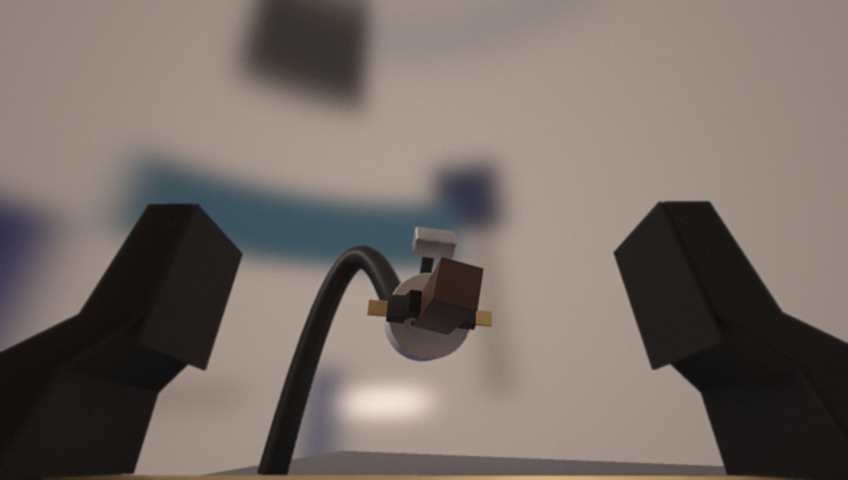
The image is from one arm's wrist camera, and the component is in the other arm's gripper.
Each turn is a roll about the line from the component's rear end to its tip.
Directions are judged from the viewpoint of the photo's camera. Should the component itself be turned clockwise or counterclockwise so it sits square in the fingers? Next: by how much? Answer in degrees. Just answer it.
10° counterclockwise
